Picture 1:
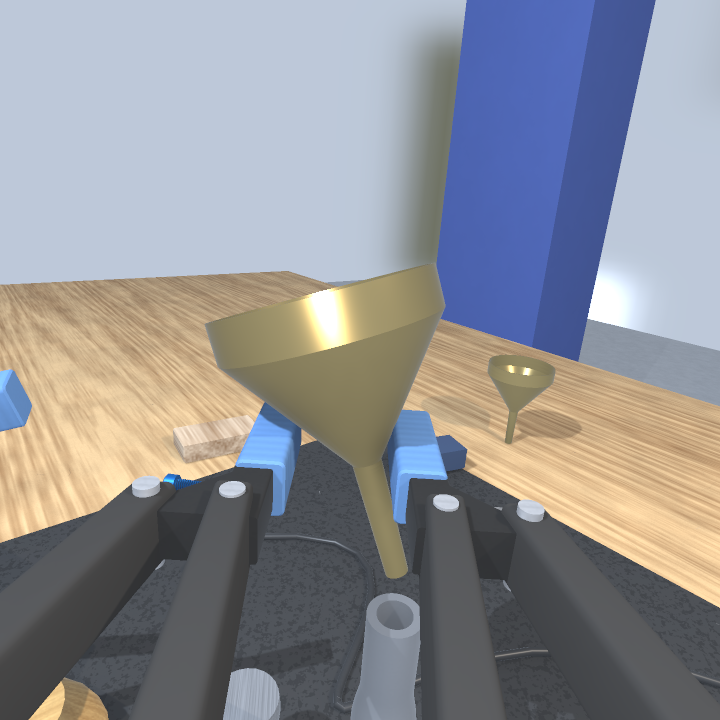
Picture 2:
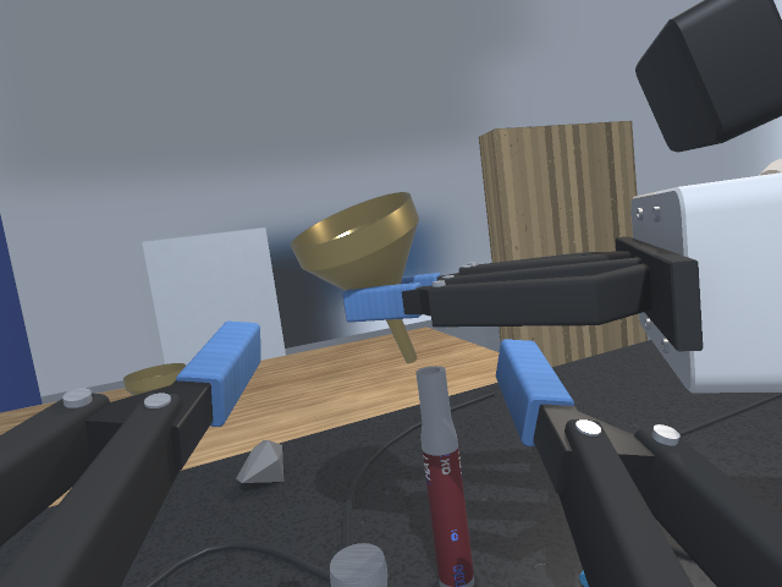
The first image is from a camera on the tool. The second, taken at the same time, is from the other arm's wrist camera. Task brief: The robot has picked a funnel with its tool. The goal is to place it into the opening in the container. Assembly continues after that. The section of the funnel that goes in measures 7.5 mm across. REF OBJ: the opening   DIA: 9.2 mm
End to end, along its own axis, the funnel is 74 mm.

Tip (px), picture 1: [396, 571]
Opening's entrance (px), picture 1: [395, 614]
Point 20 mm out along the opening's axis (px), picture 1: [402, 546]
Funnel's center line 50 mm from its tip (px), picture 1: [346, 387]
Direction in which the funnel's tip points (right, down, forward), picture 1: [0.25, 0.95, 0.16]
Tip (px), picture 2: [411, 359]
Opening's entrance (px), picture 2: [430, 370]
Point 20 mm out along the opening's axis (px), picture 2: [425, 328]
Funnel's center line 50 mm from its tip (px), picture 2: [371, 267]
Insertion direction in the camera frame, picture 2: [0.13, 0.99, 0.11]
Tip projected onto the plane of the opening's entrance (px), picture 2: [413, 370]
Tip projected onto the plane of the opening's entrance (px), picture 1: [394, 587]

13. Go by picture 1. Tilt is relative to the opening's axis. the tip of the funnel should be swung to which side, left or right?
left

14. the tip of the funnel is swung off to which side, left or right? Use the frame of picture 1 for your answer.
right

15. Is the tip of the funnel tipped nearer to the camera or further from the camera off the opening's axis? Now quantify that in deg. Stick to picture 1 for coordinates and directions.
Nearer, 6°

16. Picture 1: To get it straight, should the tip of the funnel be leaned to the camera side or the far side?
Lean it 6° to the far side.

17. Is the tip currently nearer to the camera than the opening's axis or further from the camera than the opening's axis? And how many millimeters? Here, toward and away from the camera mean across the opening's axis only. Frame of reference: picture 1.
Further, 8.8 mm

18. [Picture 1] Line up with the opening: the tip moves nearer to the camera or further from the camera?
Nearer

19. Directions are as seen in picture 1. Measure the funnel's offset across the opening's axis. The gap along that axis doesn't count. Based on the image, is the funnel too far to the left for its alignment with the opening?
Yes

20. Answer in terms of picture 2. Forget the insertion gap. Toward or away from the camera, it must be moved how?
Toward the camera
